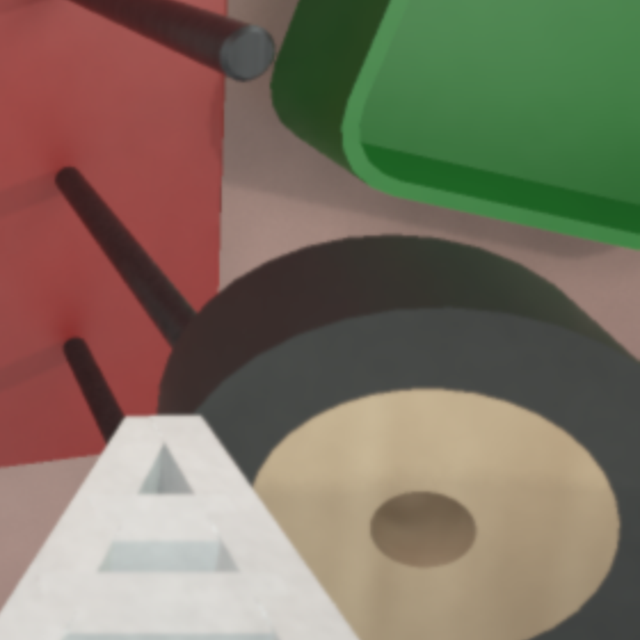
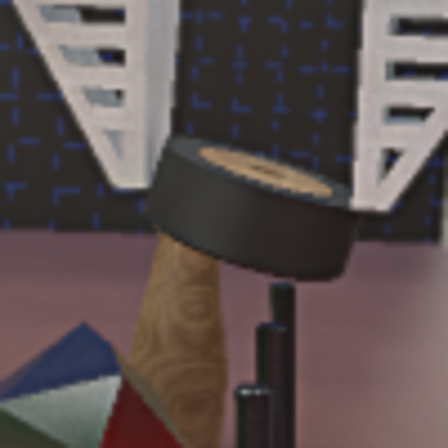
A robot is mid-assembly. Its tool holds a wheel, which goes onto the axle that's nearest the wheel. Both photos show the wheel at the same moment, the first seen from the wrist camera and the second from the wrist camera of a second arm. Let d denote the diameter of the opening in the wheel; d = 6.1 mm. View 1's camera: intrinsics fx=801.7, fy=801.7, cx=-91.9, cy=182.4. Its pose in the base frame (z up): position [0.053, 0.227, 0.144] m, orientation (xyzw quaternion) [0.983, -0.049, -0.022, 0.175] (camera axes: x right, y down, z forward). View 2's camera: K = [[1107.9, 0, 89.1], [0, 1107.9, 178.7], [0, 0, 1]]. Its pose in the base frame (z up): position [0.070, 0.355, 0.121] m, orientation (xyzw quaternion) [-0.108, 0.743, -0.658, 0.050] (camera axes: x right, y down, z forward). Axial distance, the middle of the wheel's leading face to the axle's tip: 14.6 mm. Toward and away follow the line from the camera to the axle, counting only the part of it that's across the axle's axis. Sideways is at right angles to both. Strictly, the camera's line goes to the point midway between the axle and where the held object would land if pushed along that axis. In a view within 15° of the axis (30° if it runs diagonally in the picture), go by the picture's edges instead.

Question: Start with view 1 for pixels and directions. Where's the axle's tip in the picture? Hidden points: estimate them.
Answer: (236, 397)
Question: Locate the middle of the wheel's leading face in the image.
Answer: (370, 419)
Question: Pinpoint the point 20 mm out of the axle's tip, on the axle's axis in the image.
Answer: (356, 554)
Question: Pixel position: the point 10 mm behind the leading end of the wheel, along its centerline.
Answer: (412, 508)
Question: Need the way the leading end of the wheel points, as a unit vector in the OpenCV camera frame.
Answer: [0.25, -0.33, 0.91]
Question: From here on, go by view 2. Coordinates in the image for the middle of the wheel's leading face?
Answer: (241, 243)
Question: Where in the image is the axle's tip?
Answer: (270, 325)
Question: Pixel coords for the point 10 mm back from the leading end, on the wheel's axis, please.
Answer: (261, 182)
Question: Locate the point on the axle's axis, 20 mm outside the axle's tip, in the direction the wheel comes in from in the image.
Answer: (269, 203)
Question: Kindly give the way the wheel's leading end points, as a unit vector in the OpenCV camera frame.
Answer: [-0.27, 0.94, 0.20]
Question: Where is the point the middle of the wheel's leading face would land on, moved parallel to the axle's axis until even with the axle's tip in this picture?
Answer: (242, 335)
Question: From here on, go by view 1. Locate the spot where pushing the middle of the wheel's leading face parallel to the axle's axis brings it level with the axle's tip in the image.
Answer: (277, 326)
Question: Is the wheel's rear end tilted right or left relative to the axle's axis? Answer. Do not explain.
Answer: left
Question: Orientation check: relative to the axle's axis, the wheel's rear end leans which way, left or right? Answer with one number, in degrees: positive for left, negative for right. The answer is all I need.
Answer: 14
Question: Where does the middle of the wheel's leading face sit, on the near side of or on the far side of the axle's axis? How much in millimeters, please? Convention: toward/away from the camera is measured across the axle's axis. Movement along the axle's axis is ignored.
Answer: 3.9 mm to the near side
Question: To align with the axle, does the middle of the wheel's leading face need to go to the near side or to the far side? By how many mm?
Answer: 3.9 mm to the far side
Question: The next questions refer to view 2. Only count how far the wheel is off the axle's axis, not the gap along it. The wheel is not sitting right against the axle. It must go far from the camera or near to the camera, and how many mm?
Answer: Far from the camera, by 7.2 mm.
